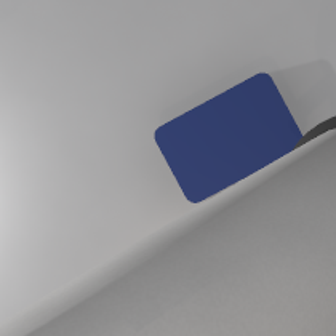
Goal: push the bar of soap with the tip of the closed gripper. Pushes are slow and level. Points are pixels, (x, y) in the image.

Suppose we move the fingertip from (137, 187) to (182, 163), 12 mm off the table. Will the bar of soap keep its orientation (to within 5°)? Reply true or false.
true
